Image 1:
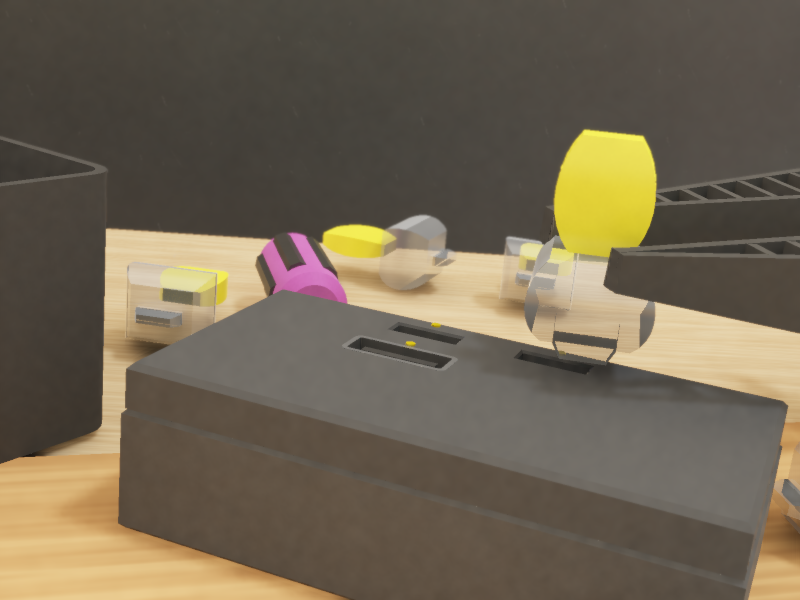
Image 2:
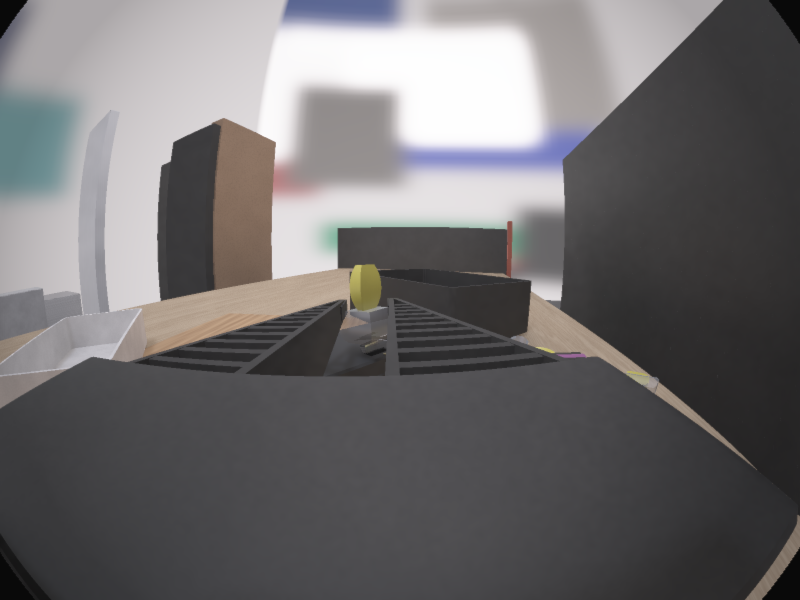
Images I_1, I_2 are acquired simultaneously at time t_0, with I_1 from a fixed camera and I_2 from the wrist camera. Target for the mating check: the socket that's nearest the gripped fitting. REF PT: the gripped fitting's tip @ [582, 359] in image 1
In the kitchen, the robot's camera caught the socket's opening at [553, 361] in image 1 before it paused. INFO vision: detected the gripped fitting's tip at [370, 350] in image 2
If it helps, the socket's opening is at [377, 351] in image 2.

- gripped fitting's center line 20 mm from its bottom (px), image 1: [595, 267]
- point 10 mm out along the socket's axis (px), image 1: [560, 316]
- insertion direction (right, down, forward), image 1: [-0.09, 0.95, 0.30]
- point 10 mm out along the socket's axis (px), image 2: [377, 334]
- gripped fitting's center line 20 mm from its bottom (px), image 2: [367, 314]
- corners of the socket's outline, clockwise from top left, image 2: [364, 353], [383, 347], [389, 349], [371, 355]
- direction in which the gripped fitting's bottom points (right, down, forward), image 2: [0.05, 0.99, 0.11]
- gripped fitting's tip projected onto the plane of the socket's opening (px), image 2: [370, 354]
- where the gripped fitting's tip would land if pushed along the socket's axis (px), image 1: [580, 368]

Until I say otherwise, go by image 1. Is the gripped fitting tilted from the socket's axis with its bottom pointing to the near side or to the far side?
far side

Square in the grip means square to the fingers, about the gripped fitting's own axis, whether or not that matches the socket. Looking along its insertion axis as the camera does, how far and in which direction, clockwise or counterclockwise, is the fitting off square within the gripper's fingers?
It's 31° clockwise off square in the fingers.

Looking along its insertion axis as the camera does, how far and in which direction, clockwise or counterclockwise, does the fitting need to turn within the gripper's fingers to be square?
It needs to turn 31° counterclockwise in the fingers.

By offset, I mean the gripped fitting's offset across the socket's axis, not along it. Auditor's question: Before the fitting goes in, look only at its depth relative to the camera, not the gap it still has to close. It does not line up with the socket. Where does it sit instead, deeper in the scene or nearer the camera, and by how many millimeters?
Nearer the camera, 1.2 mm

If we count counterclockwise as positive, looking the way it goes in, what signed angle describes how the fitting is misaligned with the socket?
12°
